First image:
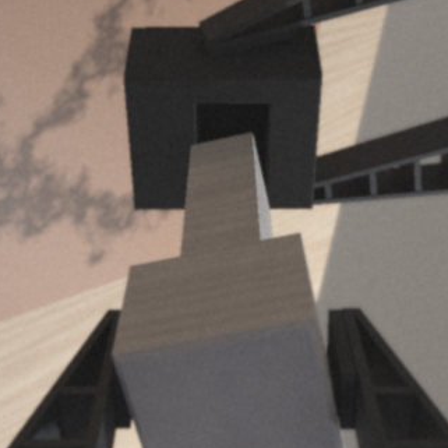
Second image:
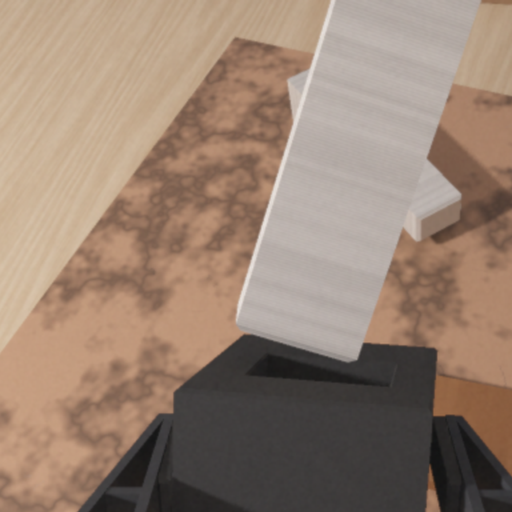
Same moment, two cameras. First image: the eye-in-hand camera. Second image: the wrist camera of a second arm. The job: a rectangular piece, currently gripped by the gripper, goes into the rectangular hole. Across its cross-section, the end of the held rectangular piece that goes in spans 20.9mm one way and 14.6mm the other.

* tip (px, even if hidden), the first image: (231, 177)
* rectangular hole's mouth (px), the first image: (232, 145)
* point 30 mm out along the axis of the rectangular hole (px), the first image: (232, 227)
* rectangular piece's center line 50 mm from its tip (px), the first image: (232, 277)
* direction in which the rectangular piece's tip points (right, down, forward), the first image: [0.05, -0.40, 0.91]
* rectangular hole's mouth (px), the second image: (324, 368)
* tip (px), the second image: (293, 336)
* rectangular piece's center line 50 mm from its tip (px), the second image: (387, 47)
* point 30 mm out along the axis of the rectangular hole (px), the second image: (332, 192)
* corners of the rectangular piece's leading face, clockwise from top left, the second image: (242, 313), (341, 342), (347, 362), (240, 330)
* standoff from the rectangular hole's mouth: 5 mm
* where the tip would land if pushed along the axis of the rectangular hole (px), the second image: (292, 365)
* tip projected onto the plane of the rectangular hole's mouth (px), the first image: (231, 164)
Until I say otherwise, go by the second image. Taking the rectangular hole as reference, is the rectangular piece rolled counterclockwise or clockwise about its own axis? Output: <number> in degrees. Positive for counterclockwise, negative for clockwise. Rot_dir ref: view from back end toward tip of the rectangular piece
+13
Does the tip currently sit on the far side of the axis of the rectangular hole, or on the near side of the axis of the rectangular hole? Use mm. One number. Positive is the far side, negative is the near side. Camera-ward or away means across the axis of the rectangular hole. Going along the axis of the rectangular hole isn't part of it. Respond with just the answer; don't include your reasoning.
+1
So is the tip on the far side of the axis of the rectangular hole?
yes
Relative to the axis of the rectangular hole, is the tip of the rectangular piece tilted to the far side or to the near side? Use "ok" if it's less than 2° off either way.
far side
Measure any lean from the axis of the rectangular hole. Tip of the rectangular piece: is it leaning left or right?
Left.
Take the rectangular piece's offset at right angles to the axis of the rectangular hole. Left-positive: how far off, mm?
6 mm
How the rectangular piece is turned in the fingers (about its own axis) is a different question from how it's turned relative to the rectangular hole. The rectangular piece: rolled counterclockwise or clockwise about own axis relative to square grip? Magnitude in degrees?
counterclockwise, 12°
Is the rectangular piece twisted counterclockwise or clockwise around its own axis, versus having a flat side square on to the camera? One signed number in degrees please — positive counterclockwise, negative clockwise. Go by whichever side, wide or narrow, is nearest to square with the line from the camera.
+6
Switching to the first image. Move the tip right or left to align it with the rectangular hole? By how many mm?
0 mm
